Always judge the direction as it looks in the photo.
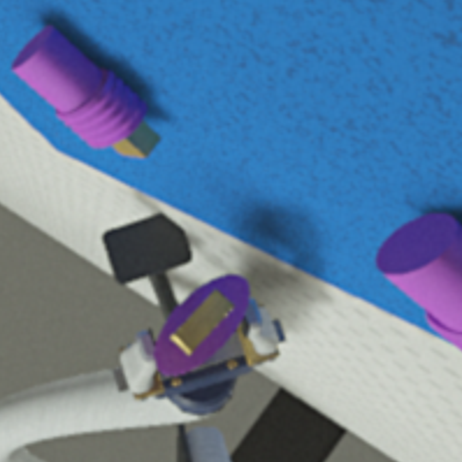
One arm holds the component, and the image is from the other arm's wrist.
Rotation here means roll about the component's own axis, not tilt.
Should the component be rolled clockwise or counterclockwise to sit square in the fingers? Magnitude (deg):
Clockwise, 30°
